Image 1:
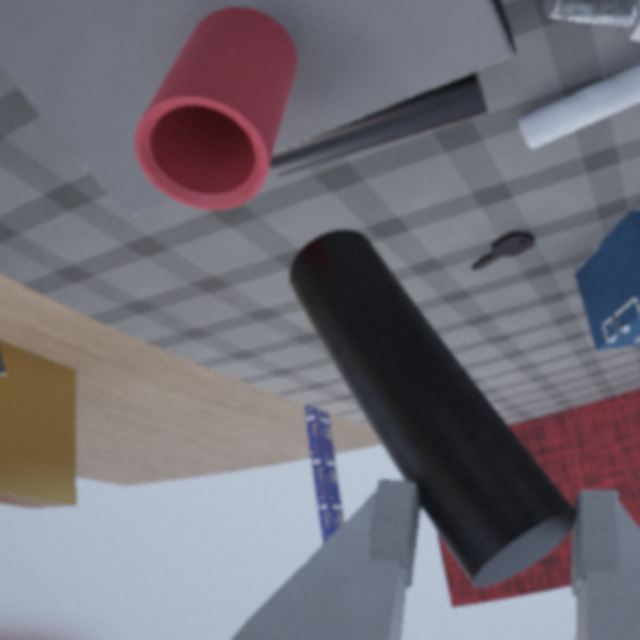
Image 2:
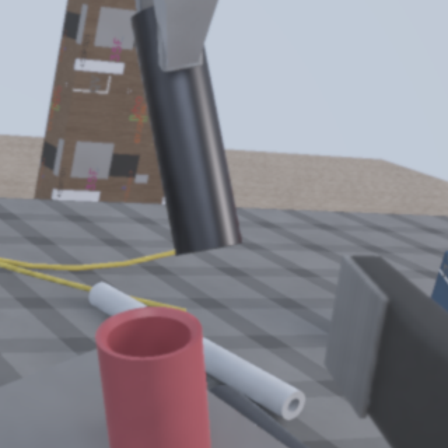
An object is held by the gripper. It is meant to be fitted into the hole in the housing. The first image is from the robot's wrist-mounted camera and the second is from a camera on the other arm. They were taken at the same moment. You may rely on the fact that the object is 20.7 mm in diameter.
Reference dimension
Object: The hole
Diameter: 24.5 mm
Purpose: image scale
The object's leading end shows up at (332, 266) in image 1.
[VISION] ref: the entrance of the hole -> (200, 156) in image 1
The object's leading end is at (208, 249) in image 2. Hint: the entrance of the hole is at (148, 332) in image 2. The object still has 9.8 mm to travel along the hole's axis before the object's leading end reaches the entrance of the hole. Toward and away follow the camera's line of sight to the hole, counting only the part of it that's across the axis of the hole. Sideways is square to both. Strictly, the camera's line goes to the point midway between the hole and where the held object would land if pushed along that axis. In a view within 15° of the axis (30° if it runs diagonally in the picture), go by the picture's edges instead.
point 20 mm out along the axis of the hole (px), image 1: (175, 219)
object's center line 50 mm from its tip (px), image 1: (445, 437)
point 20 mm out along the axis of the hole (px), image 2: (141, 271)
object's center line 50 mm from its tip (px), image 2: (178, 92)
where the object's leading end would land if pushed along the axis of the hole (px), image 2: (210, 277)
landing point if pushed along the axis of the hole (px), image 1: (335, 235)

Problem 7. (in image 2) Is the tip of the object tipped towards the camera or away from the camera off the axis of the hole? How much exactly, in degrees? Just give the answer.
towards, 27 degrees

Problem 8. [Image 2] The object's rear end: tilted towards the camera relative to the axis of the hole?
no

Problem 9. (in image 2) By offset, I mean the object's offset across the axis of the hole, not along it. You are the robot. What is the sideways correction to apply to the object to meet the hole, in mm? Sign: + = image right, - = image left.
-19.8 mm

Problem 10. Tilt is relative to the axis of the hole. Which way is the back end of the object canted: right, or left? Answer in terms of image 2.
It's canted left.

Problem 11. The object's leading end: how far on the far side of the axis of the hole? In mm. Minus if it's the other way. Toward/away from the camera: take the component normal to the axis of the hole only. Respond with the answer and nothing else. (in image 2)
31.0

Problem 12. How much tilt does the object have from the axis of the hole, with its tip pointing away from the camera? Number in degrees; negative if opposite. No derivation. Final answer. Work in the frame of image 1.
12
